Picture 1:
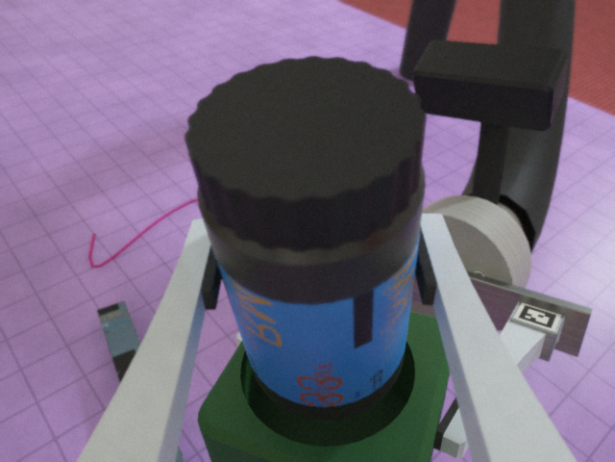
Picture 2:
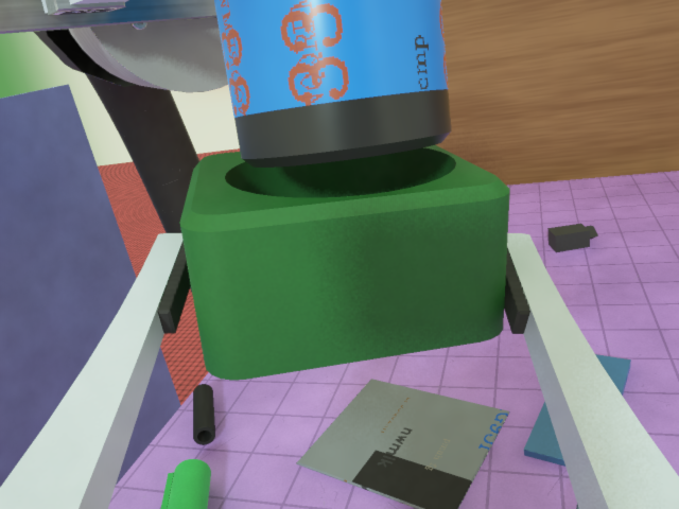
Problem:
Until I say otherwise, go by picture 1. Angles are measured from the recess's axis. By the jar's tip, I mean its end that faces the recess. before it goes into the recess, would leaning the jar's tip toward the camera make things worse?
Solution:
no
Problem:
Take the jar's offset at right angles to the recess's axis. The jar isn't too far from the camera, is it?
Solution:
Yes, it is.
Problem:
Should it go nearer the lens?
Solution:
Yes
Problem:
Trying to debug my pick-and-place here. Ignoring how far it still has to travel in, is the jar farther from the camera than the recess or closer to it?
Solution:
Farther
